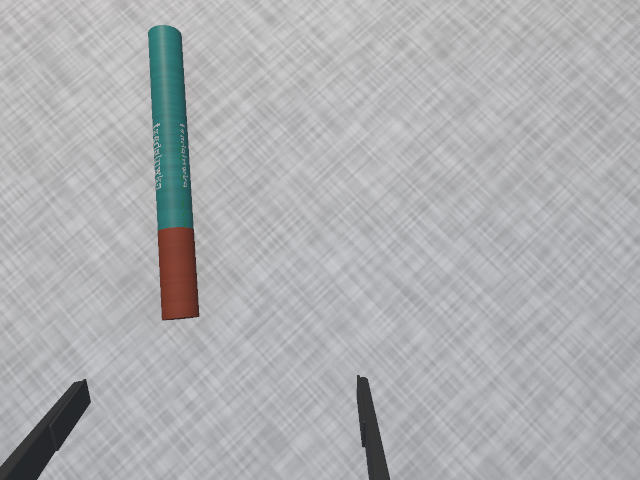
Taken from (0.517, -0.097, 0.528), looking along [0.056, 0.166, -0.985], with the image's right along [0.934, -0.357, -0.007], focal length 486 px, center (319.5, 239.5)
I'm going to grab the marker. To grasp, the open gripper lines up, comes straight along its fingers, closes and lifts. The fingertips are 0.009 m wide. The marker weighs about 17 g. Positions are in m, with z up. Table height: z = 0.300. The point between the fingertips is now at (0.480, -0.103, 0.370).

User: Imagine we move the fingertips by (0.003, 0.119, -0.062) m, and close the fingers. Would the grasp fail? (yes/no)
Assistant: no
